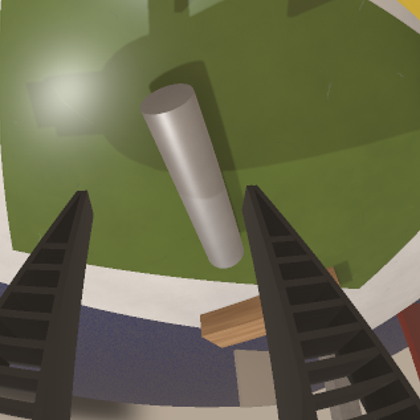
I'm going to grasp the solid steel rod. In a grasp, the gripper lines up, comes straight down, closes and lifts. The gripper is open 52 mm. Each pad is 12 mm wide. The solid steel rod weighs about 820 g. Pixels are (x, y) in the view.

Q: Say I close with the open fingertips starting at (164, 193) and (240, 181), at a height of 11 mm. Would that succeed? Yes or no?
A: Yes
